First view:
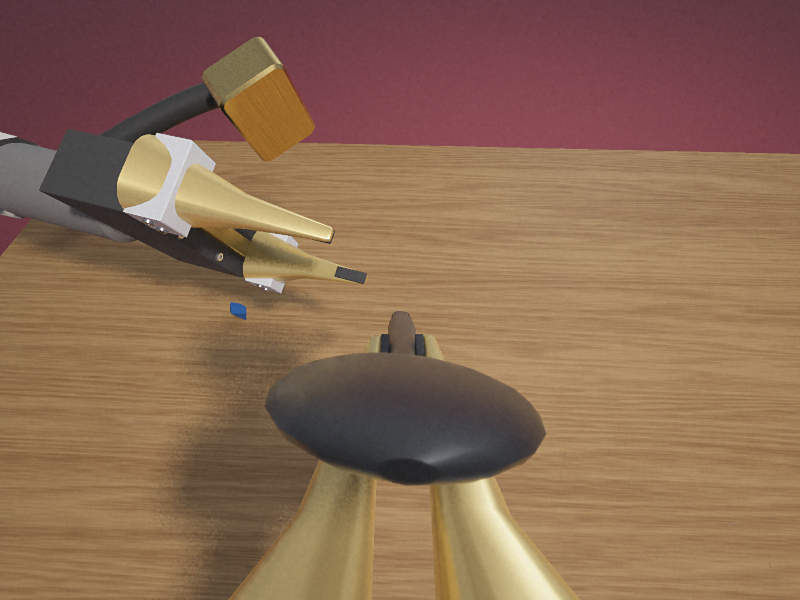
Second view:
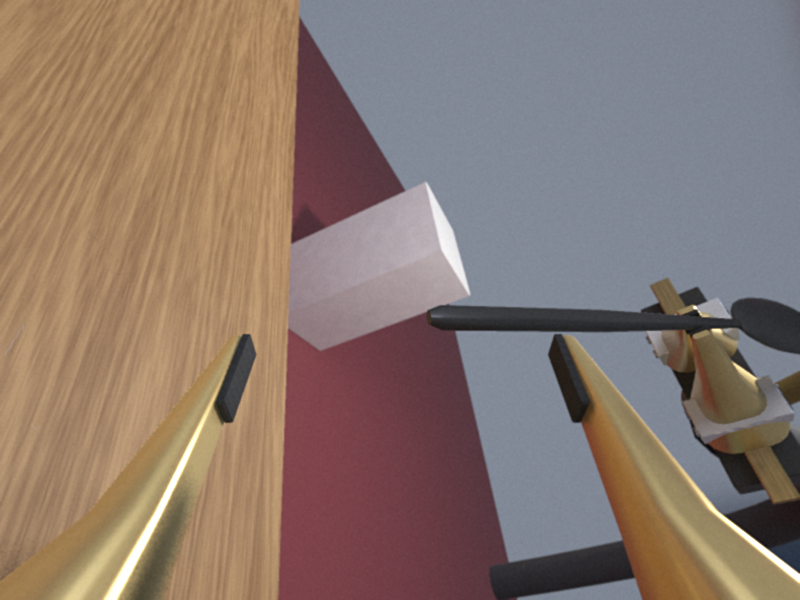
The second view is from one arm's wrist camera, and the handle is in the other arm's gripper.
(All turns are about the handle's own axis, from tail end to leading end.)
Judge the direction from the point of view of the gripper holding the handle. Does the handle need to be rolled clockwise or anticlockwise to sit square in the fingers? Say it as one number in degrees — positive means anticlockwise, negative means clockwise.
+6
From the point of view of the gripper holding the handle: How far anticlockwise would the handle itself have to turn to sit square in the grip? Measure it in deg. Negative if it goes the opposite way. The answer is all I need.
+6
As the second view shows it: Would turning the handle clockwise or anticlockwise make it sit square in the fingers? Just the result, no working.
clockwise
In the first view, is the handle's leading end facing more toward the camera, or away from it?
away
